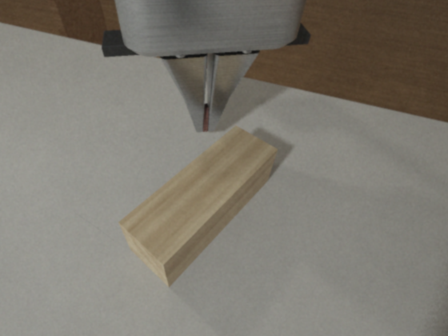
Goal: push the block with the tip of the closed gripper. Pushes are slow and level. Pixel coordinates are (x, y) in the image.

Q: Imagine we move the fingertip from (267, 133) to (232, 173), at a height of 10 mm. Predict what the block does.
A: It slides along with almost no turn.
